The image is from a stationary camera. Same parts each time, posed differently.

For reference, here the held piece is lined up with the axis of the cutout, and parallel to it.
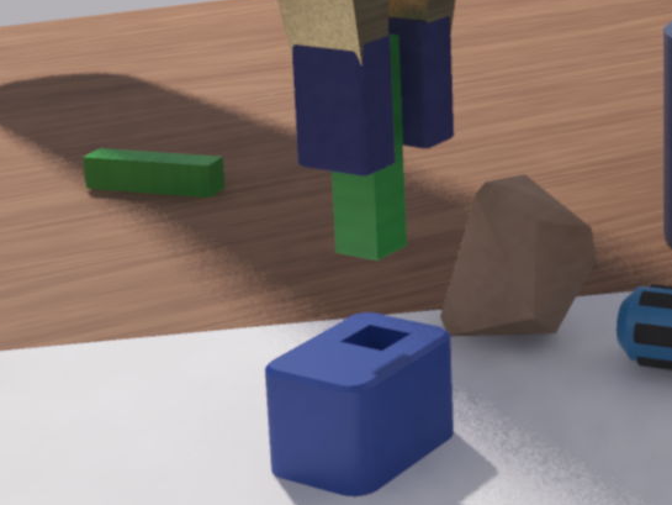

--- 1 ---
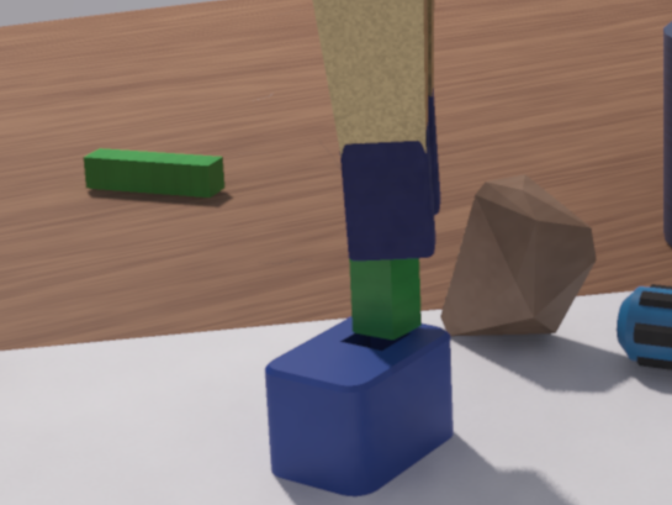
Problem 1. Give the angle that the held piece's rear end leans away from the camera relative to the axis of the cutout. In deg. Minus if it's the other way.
3
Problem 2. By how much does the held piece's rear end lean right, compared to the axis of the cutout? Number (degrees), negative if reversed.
0
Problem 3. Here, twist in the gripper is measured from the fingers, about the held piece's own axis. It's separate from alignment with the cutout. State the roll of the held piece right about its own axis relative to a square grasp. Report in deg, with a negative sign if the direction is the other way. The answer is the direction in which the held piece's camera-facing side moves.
-31
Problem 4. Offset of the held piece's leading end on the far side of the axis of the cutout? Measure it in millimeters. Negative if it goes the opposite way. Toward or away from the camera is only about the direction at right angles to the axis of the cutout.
2.9

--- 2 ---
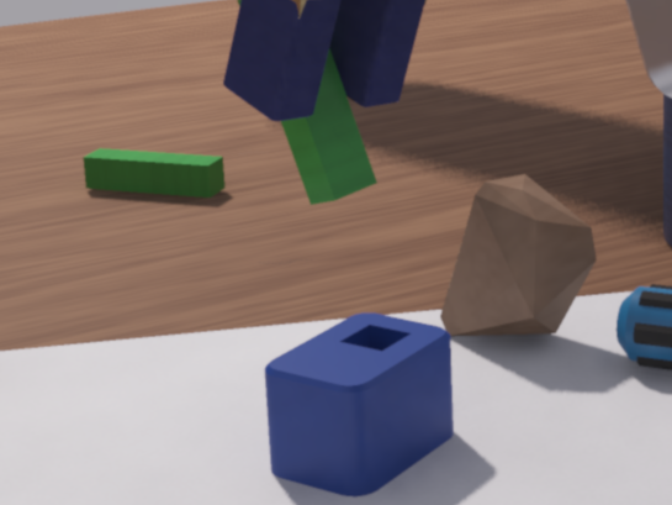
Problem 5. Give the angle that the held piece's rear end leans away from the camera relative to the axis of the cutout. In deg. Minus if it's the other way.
11
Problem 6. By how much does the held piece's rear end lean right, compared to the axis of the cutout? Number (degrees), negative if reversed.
-17
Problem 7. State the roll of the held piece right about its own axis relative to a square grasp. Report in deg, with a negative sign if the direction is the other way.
-12

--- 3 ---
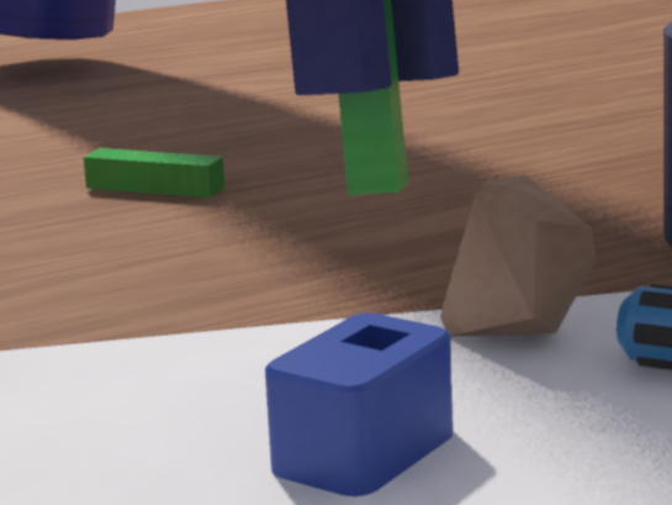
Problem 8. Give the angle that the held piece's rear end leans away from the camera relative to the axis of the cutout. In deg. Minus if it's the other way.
10
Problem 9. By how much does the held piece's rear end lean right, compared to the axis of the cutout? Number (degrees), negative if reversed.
-3
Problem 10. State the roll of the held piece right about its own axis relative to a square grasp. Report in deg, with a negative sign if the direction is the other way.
24
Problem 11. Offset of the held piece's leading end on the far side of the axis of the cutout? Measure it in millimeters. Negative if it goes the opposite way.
-1.4

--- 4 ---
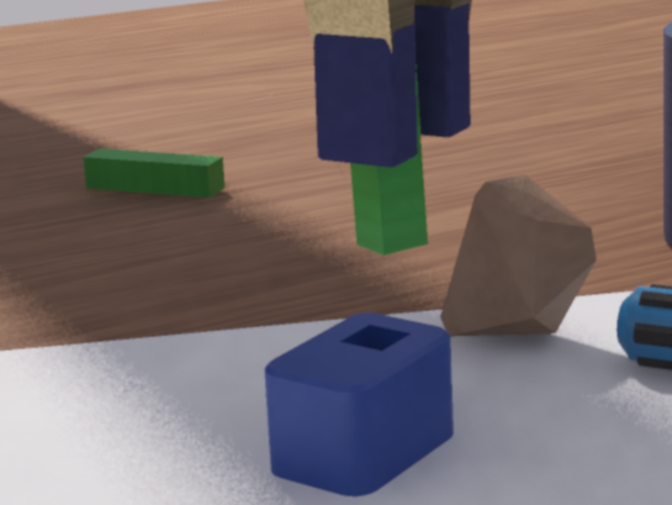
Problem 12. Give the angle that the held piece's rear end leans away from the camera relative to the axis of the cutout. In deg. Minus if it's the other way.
2
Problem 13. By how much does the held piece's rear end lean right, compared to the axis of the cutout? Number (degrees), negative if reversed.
-2
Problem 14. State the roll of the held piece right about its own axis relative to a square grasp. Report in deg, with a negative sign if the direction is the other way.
-30
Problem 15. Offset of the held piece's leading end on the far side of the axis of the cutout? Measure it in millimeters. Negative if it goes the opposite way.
-6.6

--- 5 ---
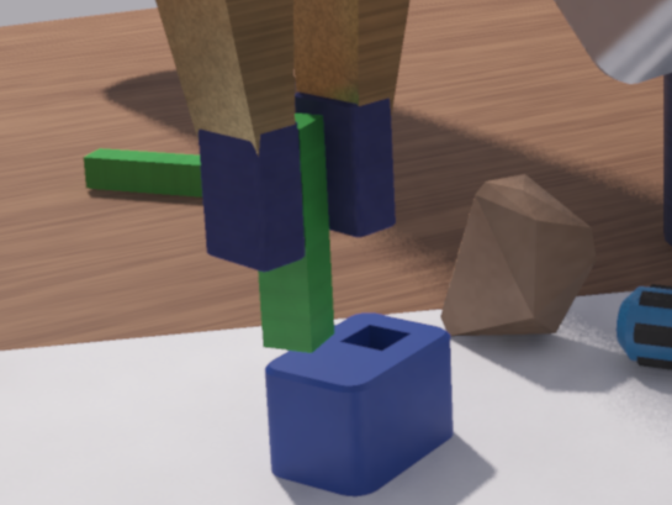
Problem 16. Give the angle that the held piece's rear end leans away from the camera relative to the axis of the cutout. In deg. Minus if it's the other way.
0
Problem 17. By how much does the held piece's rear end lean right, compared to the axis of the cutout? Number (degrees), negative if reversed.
0
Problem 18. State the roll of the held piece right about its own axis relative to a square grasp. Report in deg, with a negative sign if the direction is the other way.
22
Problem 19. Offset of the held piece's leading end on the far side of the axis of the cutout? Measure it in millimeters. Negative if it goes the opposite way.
-18.3

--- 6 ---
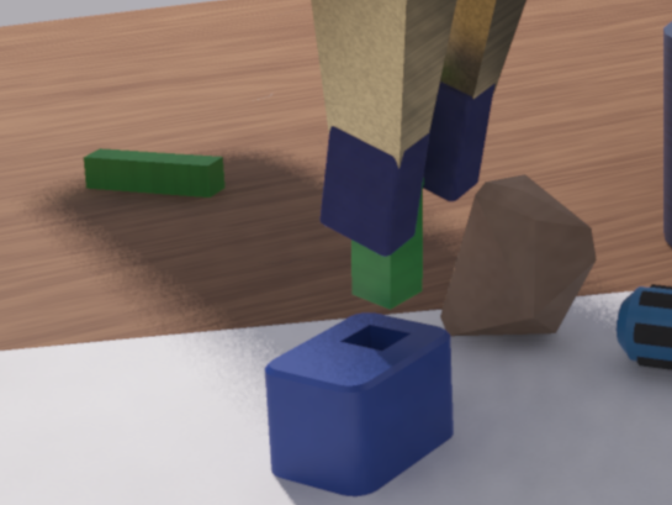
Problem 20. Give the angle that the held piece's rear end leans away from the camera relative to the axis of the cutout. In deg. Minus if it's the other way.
-8
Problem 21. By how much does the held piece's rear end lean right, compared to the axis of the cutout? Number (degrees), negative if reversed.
2
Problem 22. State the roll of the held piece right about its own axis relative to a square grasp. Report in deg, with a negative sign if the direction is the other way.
-5
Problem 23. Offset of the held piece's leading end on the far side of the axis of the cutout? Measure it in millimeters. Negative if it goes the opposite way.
3.6

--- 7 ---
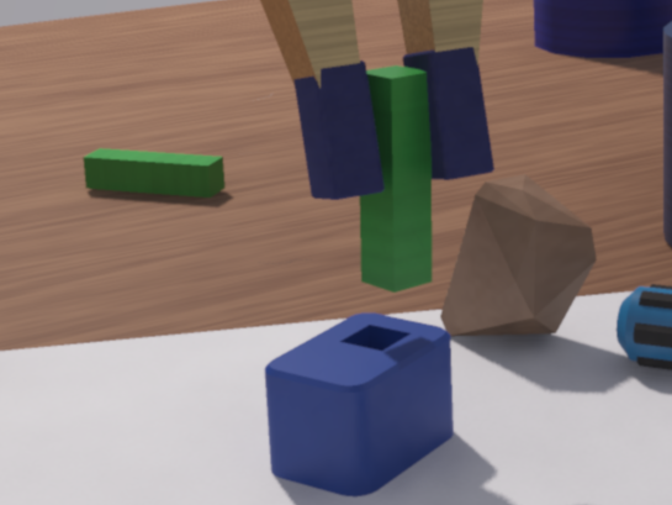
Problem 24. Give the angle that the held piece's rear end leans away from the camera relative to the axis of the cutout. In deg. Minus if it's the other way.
3
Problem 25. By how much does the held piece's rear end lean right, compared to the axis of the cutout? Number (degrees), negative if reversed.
2
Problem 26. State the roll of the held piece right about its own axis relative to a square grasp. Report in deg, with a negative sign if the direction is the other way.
20
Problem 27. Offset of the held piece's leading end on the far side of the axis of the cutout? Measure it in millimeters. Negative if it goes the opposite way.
1.3
